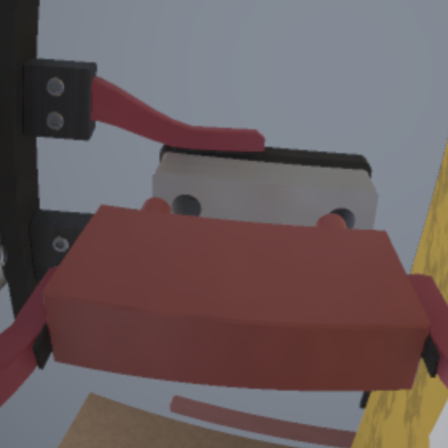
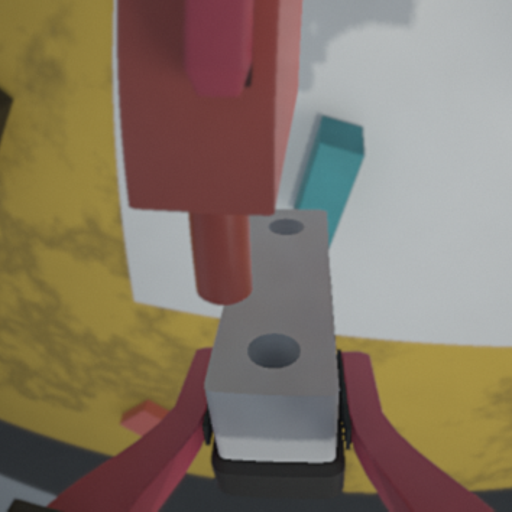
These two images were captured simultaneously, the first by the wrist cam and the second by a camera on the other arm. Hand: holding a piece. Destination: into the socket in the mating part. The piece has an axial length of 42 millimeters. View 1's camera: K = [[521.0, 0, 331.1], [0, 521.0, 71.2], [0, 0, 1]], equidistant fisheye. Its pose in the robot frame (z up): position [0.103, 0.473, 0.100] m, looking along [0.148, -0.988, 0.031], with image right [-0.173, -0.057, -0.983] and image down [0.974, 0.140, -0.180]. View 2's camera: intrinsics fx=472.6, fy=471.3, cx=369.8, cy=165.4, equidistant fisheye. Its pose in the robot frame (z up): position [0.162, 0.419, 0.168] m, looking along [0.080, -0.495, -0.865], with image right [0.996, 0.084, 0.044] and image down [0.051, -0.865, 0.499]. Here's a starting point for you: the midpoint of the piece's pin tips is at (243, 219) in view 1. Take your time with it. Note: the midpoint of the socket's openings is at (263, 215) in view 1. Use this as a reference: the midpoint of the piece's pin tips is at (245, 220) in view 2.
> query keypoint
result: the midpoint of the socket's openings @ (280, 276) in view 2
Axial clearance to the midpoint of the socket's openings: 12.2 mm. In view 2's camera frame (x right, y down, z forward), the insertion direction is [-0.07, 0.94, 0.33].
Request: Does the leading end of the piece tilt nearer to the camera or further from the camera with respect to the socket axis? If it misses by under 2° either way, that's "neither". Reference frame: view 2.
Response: neither

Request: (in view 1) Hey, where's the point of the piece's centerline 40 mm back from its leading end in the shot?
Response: (234, 346)

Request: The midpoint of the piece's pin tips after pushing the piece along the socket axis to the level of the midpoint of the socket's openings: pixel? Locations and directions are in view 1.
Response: (245, 195)

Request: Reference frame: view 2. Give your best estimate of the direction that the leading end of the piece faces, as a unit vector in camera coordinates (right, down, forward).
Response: [-0.08, 0.94, 0.33]

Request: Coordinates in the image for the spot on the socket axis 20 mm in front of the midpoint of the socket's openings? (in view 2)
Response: (280, 158)

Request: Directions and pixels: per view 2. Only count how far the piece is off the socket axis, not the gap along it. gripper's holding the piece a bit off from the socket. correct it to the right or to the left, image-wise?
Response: to the right

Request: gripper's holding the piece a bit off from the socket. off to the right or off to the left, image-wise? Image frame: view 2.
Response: to the left

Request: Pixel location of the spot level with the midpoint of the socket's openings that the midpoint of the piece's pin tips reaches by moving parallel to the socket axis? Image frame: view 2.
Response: (248, 291)

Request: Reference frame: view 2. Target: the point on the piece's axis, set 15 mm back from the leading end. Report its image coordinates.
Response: (243, 116)

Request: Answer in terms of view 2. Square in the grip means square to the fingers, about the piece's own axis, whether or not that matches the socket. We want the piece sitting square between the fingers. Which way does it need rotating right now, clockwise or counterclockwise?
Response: It needs rotating counterclockwise, by 5°.

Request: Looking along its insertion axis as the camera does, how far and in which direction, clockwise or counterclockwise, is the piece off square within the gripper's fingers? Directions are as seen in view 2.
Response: It's 5° clockwise off square in the fingers.

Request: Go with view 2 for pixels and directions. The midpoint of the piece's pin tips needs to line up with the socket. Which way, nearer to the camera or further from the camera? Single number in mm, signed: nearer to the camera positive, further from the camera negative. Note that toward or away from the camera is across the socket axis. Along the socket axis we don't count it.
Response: -3.9

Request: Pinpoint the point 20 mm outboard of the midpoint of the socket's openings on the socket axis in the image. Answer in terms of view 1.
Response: (263, 260)
